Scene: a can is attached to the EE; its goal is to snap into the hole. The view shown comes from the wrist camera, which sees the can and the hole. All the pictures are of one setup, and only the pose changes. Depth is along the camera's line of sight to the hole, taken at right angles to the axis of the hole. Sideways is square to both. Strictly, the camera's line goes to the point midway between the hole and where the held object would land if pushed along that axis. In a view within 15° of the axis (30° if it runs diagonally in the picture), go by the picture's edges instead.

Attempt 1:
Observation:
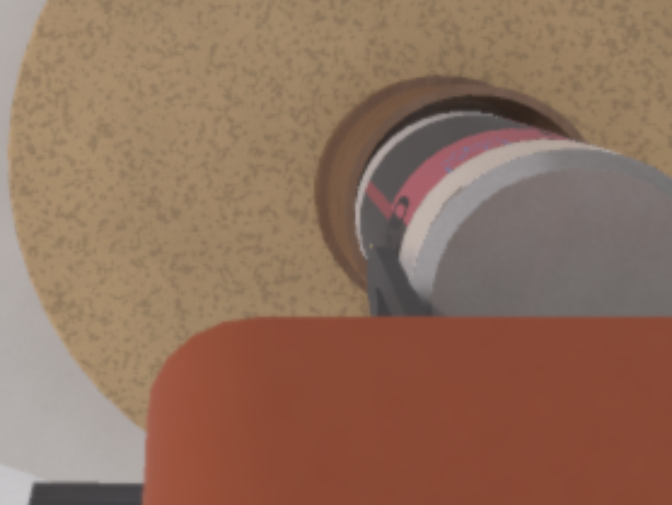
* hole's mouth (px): (475, 212)
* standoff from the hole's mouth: 1.9 mm

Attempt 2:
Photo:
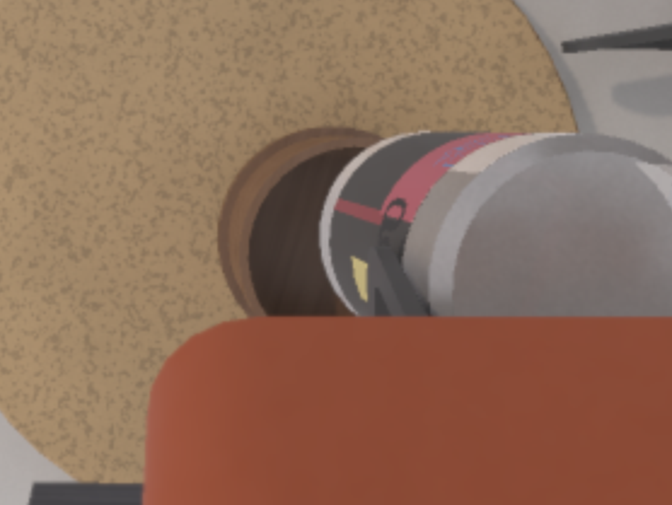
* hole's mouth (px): (358, 256)

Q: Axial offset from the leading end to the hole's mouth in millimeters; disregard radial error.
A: Hard to tell from nearly end-on: about 2 to 22 mm. A side view would settle it.

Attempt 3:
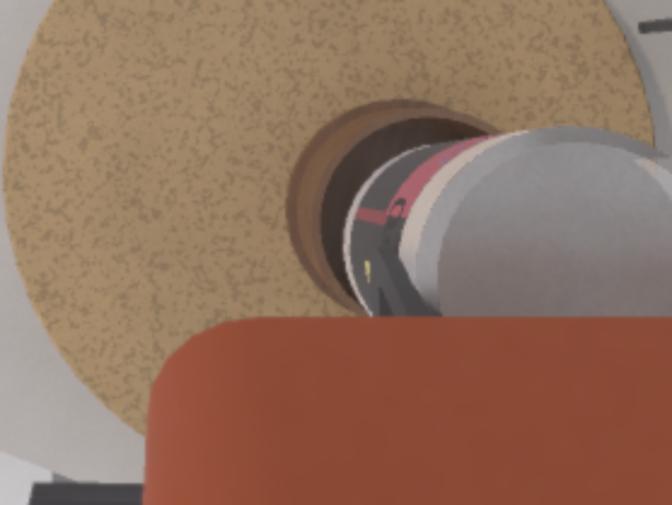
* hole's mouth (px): (429, 224)

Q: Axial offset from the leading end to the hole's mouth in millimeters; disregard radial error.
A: Hard to tell from nearly end-on: about 7 to 28 mm. A side view would settle it.

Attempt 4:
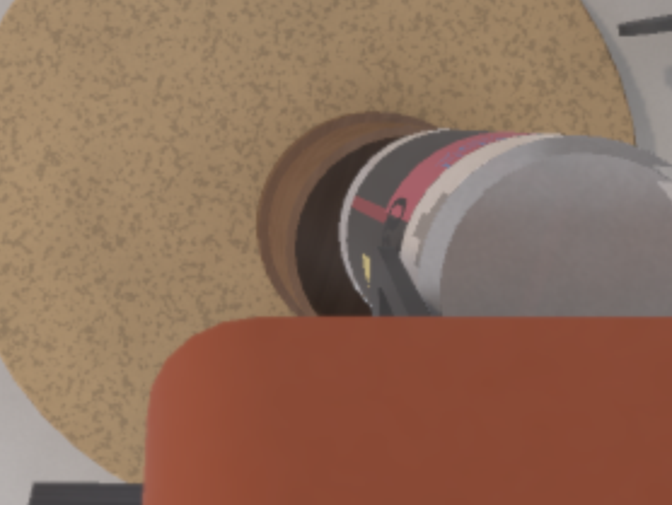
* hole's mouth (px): (409, 249)
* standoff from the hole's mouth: 6.6 mm

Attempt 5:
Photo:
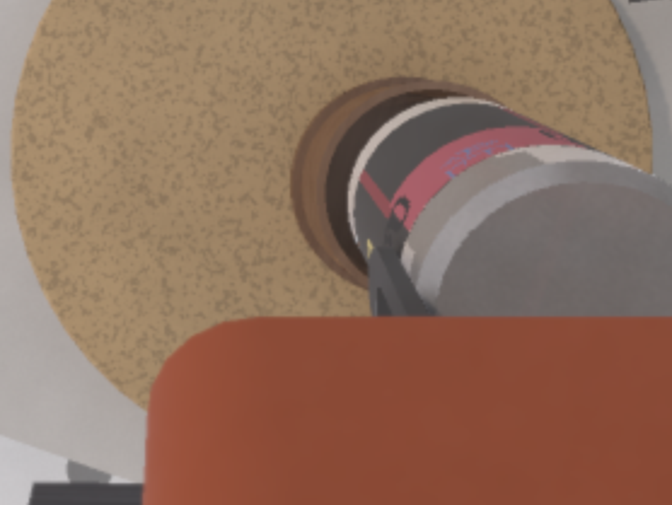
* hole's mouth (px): (432, 194)

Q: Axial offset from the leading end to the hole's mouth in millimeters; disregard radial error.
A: Hard to tell from nearly end-on: about 11 to 33 mm. A side view would settle it.

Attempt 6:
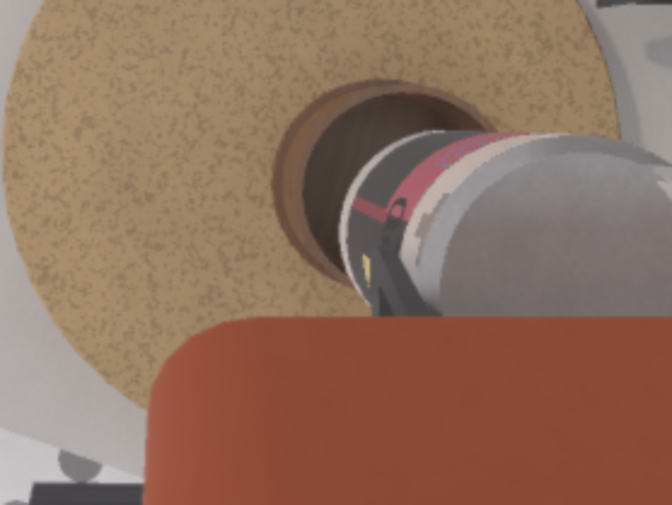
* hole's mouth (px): (405, 193)

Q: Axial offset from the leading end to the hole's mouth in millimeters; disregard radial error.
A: Hard to tell from nearly end-on: about 18 to 40 mm. A side view would settle it.

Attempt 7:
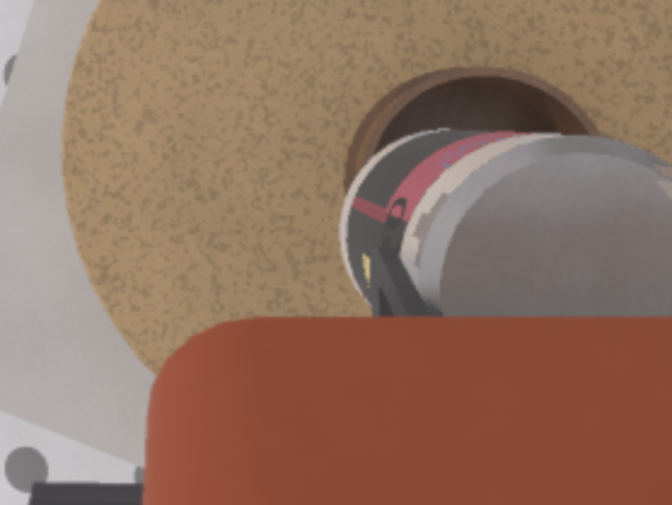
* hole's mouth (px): (483, 185)

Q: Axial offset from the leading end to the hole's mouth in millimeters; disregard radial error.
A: Hard to tell from nearly end-on: about 3 to 24 mm. A side view would settle it.

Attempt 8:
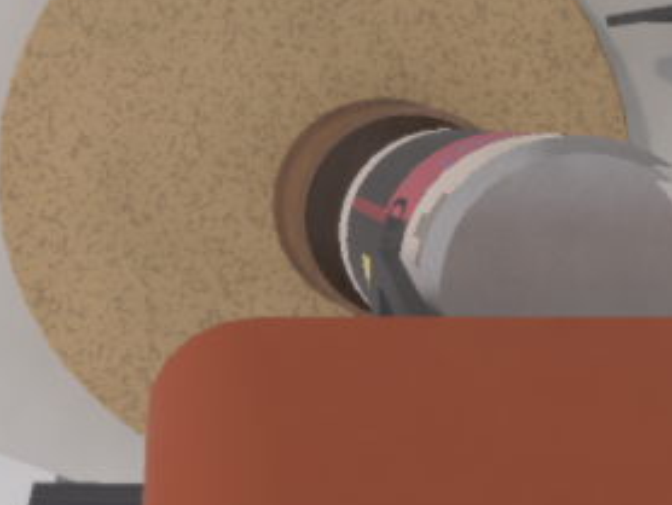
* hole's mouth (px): (410, 218)

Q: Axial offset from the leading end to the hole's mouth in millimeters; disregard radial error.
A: Hard to tell from nearly end-on: about 13 to 34 mm. A side view would settle it.
